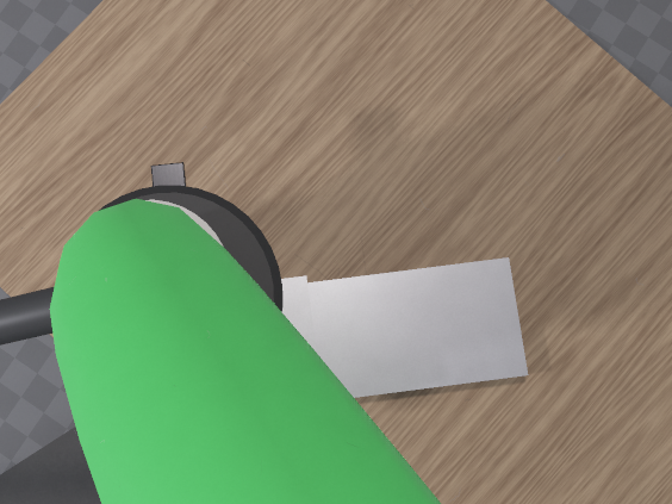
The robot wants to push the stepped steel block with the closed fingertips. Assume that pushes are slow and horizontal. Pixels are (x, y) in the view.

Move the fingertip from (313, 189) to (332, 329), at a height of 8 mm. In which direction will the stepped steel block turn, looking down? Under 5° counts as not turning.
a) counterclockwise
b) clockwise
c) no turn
c
